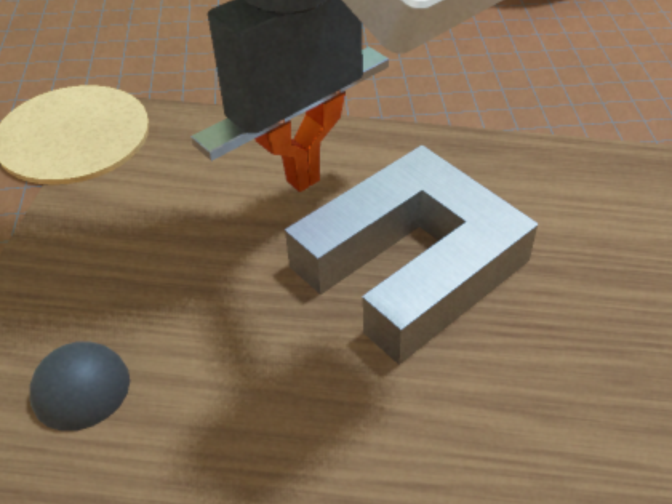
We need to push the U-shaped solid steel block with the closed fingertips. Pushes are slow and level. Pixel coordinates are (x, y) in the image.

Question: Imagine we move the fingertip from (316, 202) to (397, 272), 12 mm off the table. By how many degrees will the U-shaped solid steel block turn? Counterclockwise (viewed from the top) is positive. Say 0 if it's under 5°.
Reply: 23
